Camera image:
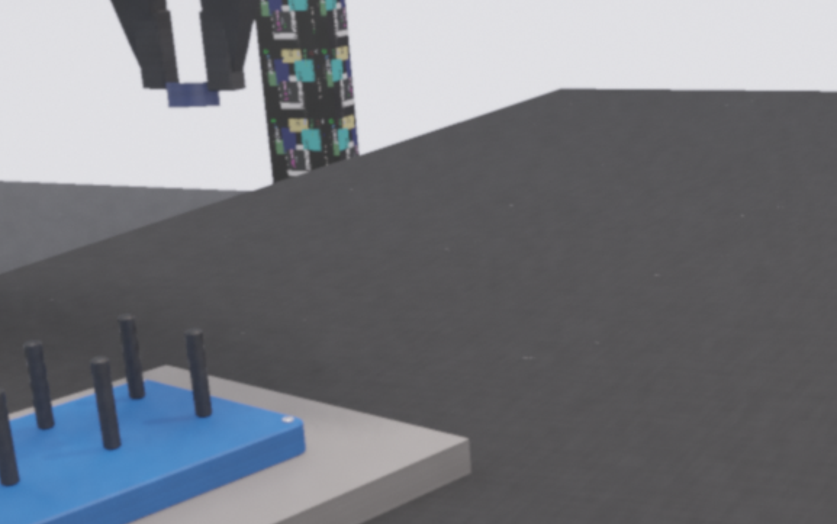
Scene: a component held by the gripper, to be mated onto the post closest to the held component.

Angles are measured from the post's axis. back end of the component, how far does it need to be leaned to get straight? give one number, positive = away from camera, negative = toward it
-6°
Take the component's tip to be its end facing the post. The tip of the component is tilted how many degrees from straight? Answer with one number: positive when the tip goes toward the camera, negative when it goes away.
+6°
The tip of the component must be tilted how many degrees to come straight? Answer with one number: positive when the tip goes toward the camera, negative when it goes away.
-6°
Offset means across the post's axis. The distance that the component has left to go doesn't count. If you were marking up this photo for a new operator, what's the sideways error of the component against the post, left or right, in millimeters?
Right, 10 mm
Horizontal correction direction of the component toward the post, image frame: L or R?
L
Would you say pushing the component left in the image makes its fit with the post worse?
No
